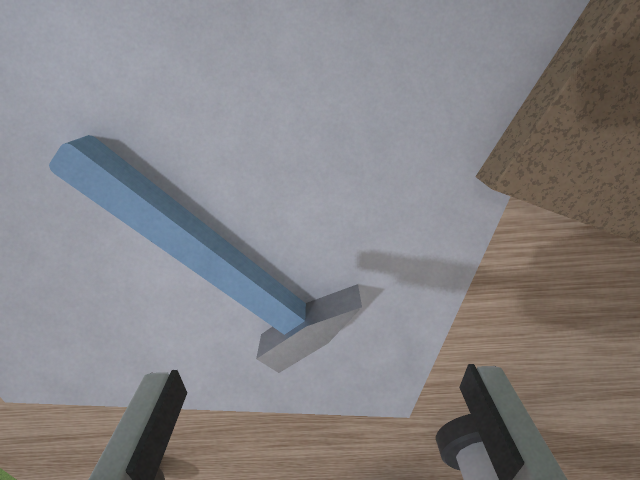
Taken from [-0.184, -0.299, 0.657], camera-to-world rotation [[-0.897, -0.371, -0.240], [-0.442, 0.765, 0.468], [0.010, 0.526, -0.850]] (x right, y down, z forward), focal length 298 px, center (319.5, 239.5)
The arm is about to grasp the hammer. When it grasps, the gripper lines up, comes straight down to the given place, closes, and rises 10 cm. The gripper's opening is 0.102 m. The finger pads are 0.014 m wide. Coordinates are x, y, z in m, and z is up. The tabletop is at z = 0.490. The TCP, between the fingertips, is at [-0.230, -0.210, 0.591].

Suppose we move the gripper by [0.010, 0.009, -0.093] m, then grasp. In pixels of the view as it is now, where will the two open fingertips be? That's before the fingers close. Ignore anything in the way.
[219, 248] and [379, 245]

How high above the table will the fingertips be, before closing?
0.008 m

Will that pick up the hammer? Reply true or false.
false
